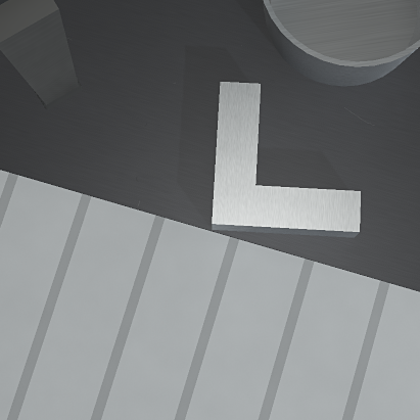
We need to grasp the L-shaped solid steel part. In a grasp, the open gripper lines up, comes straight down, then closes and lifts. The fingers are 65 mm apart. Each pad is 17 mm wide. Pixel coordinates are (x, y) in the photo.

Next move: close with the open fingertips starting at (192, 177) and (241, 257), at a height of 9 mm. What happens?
It slips out as the fingers close.
